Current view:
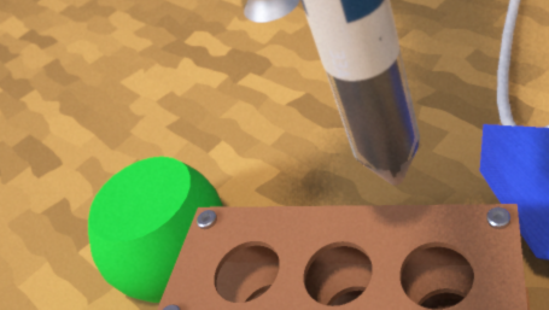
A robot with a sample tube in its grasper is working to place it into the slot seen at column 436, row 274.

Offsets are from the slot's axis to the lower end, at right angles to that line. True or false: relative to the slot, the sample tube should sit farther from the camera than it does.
False
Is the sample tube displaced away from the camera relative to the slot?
Yes
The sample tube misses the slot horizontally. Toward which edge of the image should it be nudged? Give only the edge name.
right
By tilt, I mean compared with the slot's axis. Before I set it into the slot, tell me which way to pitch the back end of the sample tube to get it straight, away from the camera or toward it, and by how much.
Away from the camera by 4°
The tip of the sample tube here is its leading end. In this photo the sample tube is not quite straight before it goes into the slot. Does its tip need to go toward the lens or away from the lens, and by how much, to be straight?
Toward the lens, 4°
